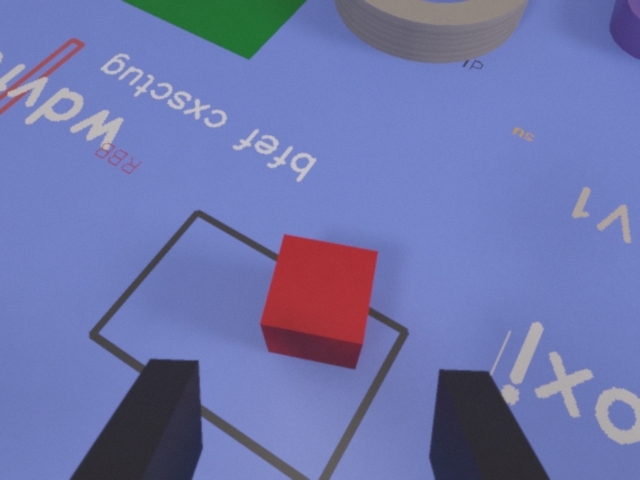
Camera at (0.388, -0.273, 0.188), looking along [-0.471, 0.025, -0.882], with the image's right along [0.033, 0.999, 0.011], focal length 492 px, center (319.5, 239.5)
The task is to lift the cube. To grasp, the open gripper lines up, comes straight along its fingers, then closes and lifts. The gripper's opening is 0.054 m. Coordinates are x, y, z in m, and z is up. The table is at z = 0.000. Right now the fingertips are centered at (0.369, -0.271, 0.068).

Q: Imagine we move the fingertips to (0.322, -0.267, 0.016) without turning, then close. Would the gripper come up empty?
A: No
